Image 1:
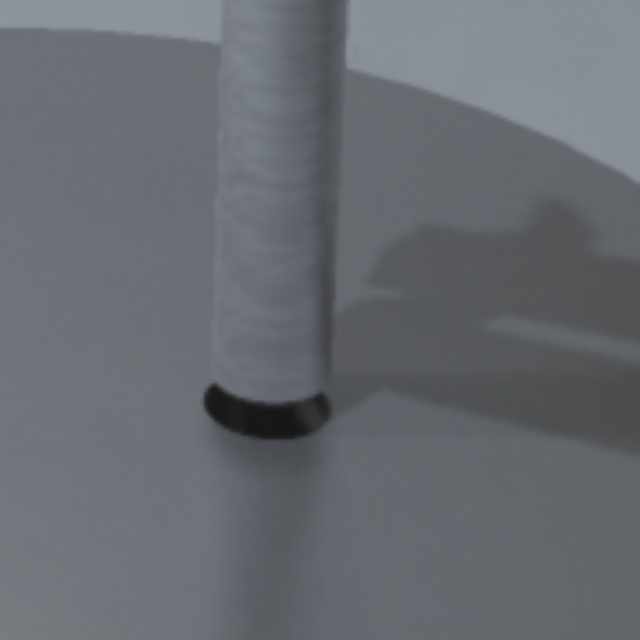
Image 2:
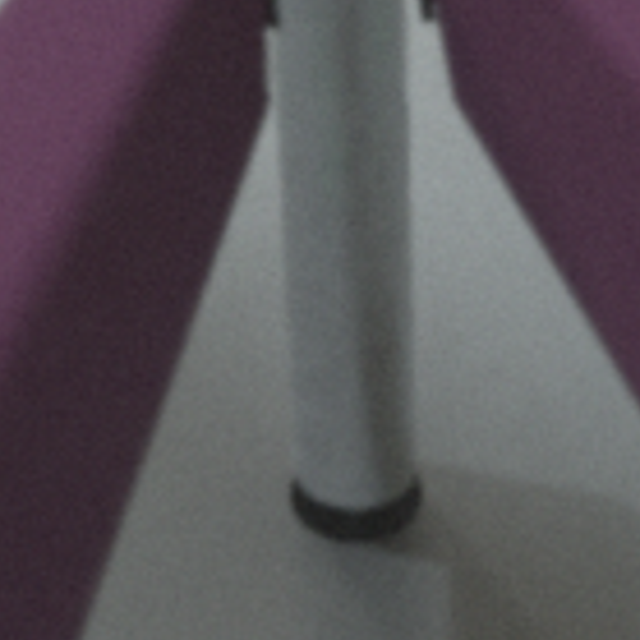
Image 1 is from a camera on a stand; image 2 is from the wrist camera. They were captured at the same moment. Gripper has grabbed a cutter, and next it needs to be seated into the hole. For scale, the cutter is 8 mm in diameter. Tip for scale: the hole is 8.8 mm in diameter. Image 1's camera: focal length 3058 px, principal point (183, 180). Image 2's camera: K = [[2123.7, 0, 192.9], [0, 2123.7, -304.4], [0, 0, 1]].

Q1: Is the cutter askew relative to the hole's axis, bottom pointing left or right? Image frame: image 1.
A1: right
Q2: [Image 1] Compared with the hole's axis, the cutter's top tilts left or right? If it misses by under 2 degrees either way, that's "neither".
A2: left
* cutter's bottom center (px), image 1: (271, 384)
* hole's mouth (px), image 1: (267, 405)
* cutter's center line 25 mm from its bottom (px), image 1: (284, 41)
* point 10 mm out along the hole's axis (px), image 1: (280, 276)
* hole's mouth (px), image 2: (355, 492)
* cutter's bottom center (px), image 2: (355, 474)
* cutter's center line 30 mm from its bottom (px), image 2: (341, 73)
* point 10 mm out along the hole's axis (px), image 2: (348, 374)
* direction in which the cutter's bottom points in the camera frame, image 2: [0.06, 0.94, 0.35]
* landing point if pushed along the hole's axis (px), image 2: (356, 493)
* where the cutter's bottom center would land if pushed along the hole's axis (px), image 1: (269, 405)
